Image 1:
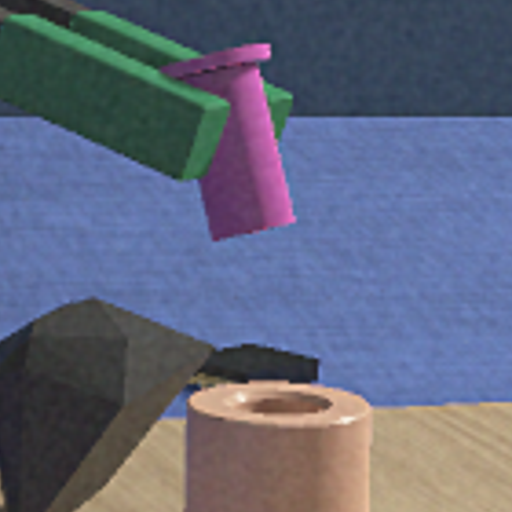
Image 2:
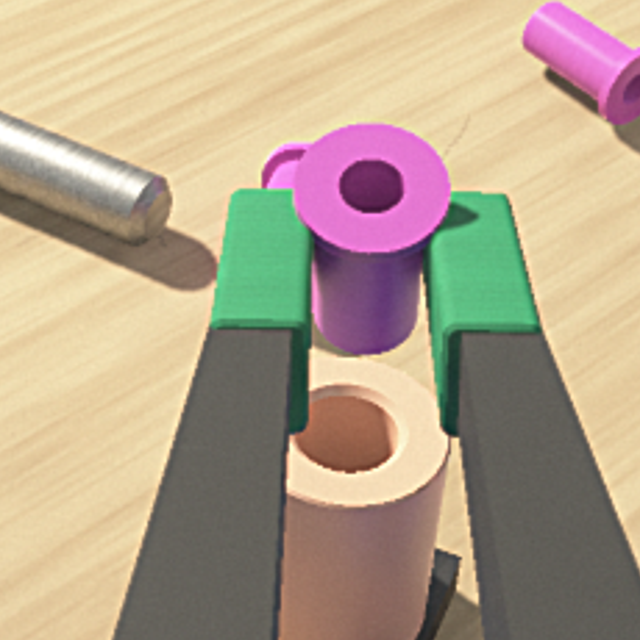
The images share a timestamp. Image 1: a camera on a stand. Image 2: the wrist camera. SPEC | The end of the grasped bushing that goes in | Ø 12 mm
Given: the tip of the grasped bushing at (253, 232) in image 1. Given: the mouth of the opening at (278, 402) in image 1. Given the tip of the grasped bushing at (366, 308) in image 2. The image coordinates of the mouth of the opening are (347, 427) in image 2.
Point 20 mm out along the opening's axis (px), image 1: (281, 260)
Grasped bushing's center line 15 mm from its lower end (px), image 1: (228, 126)
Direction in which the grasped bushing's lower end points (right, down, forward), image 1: [0.23, 0.96, -0.15]
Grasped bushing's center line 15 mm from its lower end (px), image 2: (369, 238)
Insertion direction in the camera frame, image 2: [-0.06, 0.83, 0.56]
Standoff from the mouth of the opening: 23.6 mm
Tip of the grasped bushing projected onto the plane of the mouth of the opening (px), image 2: (349, 453)
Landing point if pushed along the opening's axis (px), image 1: (249, 399)
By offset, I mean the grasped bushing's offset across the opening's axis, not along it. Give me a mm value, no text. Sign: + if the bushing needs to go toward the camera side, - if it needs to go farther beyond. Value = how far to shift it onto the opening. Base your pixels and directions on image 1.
1.6
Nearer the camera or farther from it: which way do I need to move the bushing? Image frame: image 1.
Nearer the camera.
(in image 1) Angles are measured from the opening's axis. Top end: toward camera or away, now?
away
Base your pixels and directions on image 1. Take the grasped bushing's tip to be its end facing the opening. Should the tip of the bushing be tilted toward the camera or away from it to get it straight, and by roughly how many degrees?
Away from the camera, 11°
